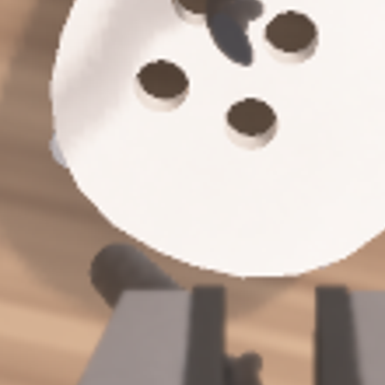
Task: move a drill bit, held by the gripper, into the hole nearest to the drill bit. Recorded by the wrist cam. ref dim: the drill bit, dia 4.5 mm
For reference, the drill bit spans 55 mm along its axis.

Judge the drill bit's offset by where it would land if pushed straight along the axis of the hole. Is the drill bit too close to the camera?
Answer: No.
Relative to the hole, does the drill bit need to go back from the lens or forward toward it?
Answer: Forward toward the lens, 1 mm.
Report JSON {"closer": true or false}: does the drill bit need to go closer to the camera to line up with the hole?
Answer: {"closer": true}
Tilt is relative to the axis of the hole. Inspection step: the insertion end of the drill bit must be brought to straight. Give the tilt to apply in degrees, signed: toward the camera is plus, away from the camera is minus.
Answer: 17.0°
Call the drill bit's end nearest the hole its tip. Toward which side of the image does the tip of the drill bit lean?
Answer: Left
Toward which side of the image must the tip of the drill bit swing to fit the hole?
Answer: Right
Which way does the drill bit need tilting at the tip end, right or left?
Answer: Right
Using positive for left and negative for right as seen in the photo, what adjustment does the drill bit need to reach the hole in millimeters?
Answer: -1 mm
